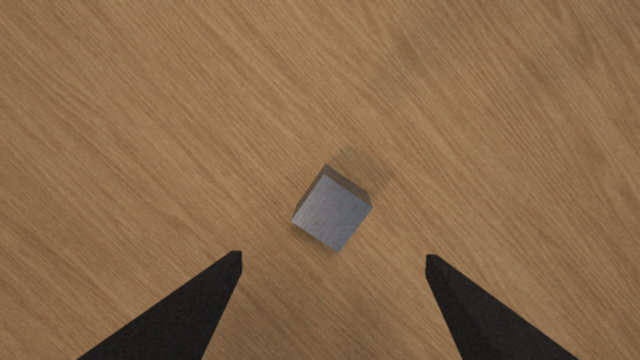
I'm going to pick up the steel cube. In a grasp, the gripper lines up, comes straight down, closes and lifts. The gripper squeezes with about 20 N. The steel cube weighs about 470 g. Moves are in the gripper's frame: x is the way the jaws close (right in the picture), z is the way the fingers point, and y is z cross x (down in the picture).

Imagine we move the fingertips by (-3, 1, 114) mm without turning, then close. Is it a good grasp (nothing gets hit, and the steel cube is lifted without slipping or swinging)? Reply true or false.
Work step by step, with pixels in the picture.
Open fingertips: (278, 189) and (381, 191)
Their height above the table: 31 mm
Way in: clear.
The fingers overlap it by 9 mm from their tips.
They meet a corner or a slope.
That's too steep for friction to hold.
Answer: false

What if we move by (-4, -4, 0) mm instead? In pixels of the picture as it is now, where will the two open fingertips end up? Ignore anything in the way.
(232, 251) and (416, 254)

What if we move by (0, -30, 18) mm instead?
(249, 175) and (420, 177)

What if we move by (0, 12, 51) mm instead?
(266, 240) and (401, 242)

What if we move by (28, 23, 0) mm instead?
(315, 316) and (494, 321)

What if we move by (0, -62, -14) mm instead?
(223, 97) and (449, 98)

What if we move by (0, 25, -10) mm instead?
(238, 334) and (427, 339)

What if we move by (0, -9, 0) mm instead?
(241, 237) and (427, 241)
